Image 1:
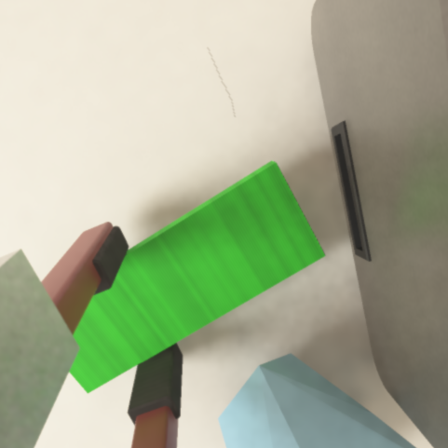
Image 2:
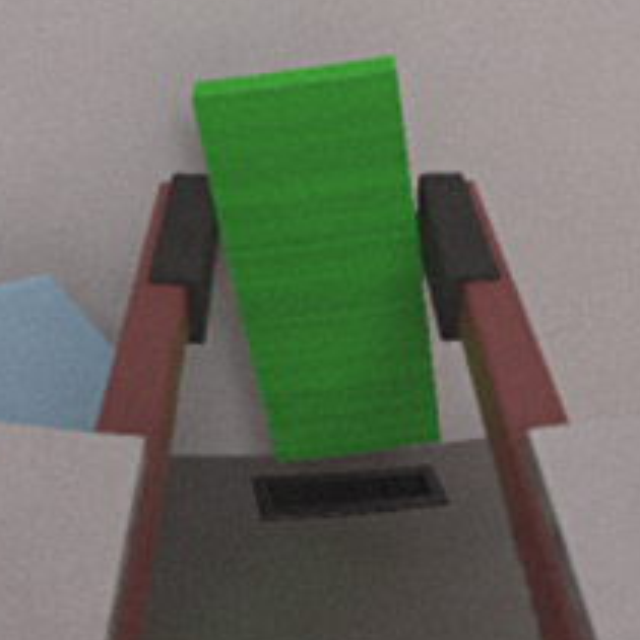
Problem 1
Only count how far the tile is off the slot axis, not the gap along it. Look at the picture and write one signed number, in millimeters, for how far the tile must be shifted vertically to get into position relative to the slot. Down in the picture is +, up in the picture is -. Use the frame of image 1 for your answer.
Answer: -0.7 mm
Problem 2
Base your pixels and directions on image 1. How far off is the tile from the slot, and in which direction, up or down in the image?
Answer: 0.7 mm down
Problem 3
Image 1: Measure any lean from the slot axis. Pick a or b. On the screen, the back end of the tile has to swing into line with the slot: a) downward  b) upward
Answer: b
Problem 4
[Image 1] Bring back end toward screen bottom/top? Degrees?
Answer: Toward screen top, 17°
